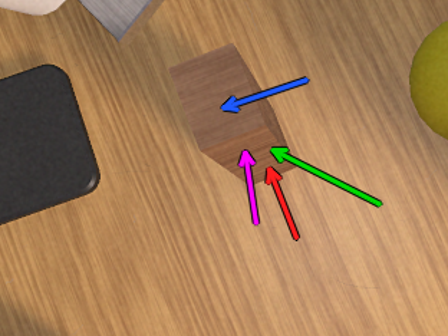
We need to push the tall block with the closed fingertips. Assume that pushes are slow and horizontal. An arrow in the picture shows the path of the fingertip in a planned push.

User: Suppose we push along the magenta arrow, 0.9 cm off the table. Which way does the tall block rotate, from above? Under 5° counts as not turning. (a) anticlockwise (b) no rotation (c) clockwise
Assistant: c
